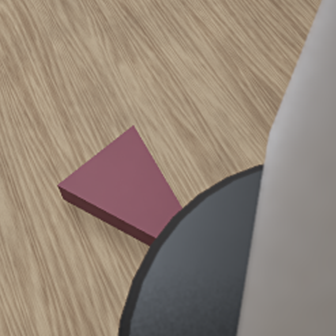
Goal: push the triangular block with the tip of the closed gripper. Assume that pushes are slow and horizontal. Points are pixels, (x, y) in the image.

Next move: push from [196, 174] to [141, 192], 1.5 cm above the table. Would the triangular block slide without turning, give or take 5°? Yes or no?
Yes
